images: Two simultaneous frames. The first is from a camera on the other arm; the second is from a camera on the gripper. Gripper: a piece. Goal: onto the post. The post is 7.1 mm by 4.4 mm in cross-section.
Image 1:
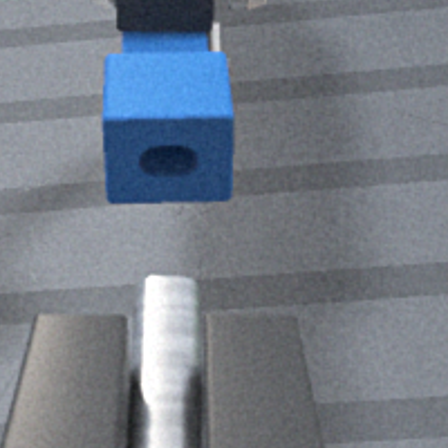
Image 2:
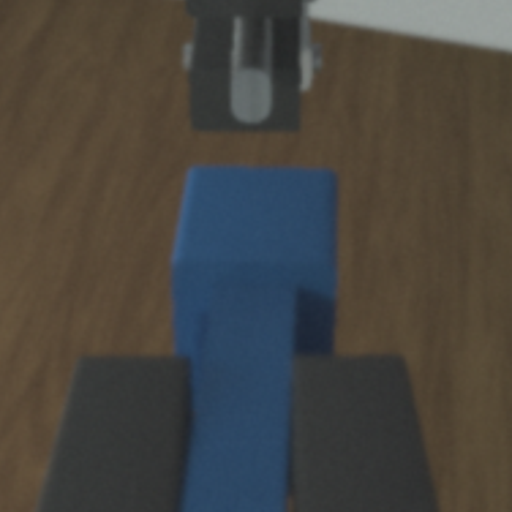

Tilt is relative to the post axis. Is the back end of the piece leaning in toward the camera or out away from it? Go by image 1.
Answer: toward
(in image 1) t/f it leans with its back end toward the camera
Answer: true
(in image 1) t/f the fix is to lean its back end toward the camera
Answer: false
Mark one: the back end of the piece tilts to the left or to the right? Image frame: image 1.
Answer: left
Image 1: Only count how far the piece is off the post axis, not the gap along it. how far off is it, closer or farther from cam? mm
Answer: farther, 2 mm
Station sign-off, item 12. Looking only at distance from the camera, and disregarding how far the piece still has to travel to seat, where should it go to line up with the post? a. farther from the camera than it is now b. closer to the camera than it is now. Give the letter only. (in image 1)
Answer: b
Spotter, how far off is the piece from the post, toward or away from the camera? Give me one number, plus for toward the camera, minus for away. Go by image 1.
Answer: -2 mm
